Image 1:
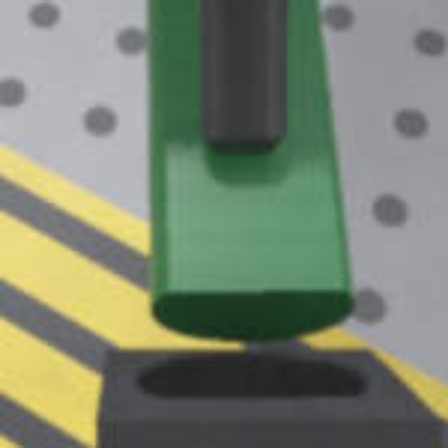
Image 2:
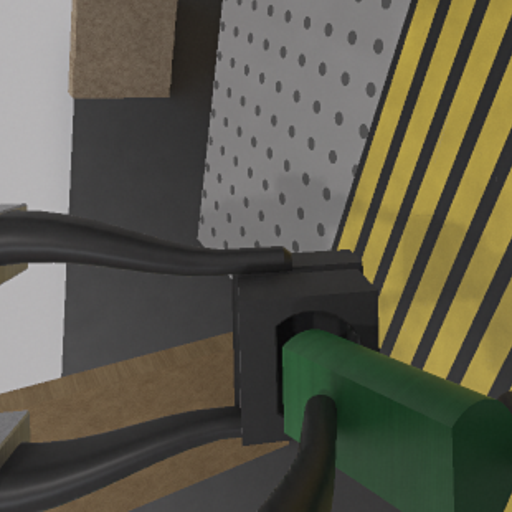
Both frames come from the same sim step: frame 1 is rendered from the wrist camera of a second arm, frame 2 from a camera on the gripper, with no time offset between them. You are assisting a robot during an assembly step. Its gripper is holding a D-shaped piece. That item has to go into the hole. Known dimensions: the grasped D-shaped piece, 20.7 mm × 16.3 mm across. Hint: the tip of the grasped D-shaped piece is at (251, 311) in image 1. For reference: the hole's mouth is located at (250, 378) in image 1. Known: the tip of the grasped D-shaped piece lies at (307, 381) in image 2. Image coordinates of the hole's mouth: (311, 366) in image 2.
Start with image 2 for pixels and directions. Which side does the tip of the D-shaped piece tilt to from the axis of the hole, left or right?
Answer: Left

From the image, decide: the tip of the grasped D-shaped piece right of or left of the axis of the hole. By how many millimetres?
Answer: 1.8 mm left

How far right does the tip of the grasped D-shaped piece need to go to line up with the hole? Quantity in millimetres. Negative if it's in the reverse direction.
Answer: 1.8
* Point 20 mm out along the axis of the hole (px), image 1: (247, 183)
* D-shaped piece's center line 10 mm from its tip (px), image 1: (246, 220)
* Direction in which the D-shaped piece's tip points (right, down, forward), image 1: [0.00, 0.84, -0.54]
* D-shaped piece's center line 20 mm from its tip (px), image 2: (372, 415)
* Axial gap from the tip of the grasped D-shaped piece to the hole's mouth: 7.2 mm
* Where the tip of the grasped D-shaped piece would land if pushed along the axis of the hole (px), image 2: (303, 367)
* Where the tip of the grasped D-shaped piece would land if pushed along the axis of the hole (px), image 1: (253, 383)

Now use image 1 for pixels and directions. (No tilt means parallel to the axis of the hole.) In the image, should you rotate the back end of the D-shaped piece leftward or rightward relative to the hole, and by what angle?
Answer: Rightward, 2.5°

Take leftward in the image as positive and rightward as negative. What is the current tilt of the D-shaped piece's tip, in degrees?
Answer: -2.5°
